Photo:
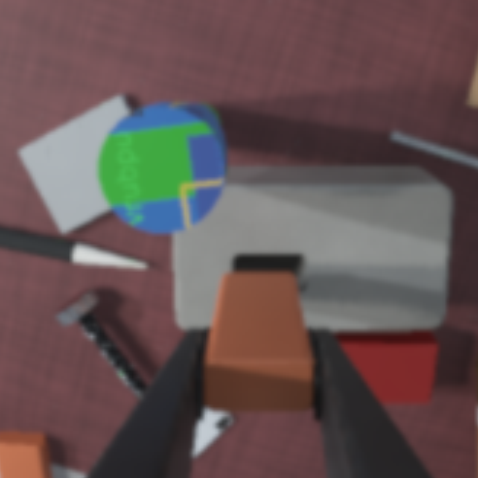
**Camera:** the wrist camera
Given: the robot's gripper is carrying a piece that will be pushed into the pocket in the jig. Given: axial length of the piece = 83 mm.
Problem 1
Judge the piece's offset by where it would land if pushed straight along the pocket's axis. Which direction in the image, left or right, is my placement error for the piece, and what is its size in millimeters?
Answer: Left, 4 mm

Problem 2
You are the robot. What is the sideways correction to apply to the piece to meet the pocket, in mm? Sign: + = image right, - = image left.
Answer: +4 mm

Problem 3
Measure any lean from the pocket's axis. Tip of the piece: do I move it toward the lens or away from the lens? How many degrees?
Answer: Toward the lens, 4°

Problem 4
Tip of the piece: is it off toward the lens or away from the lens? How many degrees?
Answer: Away from the lens, 4°

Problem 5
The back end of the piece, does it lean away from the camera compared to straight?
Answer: No
